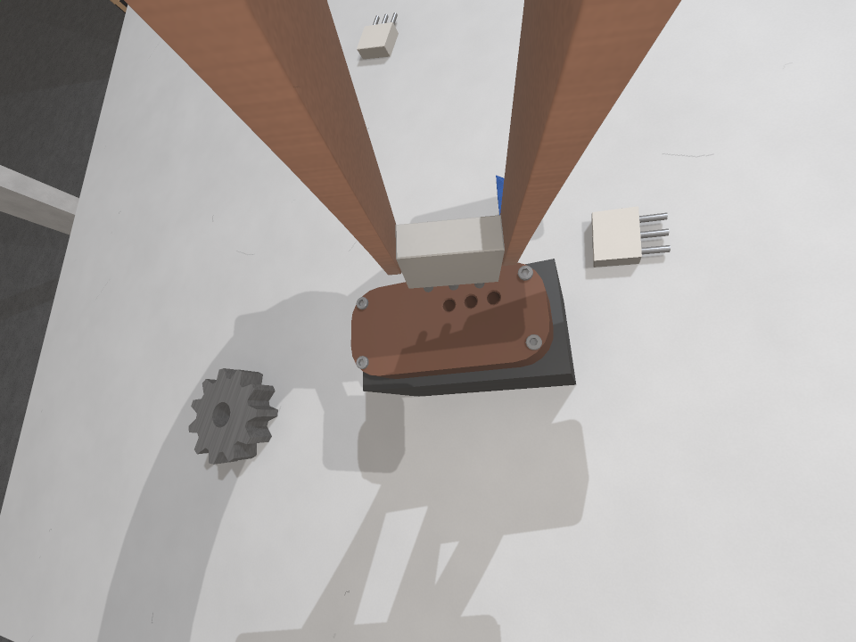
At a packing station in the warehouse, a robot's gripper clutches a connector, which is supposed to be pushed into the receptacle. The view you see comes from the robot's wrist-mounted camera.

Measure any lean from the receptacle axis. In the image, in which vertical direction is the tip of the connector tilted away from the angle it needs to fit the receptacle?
Down
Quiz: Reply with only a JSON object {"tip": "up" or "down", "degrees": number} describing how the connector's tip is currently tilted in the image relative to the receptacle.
{"tip": "down", "degrees": 2}
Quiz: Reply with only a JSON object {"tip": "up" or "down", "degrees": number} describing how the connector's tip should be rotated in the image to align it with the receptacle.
{"tip": "up", "degrees": 2}
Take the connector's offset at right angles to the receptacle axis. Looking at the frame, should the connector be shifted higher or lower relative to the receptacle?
Lower
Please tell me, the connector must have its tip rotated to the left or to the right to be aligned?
To the right.
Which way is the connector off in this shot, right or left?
It's off to the left.
